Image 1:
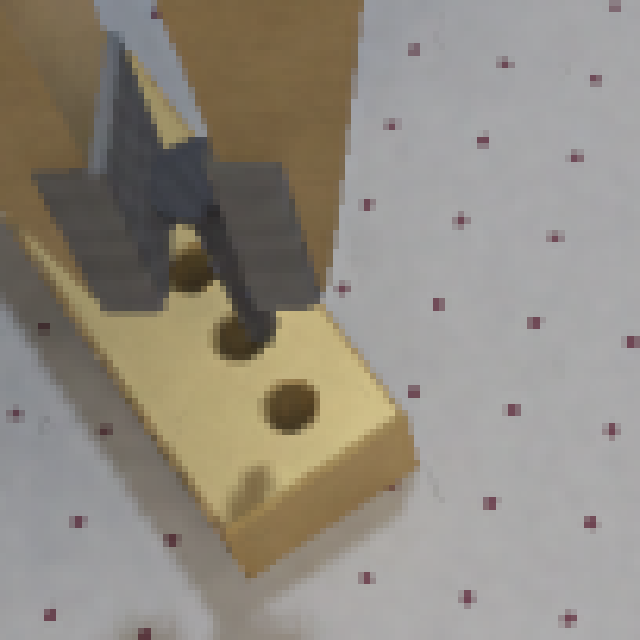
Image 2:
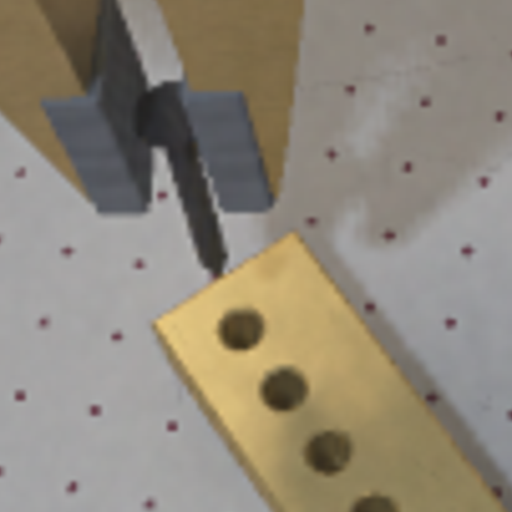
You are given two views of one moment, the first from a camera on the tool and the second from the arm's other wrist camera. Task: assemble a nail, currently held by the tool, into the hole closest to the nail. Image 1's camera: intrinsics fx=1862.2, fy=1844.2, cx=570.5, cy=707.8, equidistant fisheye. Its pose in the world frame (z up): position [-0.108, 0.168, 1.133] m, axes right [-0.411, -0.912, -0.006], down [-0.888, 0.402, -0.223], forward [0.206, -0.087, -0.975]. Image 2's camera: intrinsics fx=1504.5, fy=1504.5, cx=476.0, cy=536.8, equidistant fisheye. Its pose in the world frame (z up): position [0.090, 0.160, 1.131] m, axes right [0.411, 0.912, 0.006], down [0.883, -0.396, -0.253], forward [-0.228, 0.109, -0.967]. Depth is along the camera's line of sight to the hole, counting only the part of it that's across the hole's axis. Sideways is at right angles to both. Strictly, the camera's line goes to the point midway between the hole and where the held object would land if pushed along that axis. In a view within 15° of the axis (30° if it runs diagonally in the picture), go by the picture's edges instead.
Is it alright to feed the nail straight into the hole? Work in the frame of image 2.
Yes. It's lined up and straight, so push it straight in.
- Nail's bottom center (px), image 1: (270, 344)
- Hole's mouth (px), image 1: (290, 405)
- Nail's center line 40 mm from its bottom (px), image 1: (202, 199)
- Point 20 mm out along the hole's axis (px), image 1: (266, 343)
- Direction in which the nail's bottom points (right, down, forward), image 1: [0.02, 0.19, 0.98]
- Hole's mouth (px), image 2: (241, 328)
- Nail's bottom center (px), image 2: (219, 276)
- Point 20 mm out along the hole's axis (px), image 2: (222, 277)
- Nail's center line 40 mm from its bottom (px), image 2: (176, 132)
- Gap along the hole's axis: 20.0 mm
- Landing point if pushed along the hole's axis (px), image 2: (238, 328)
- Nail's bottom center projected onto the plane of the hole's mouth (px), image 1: (294, 406)
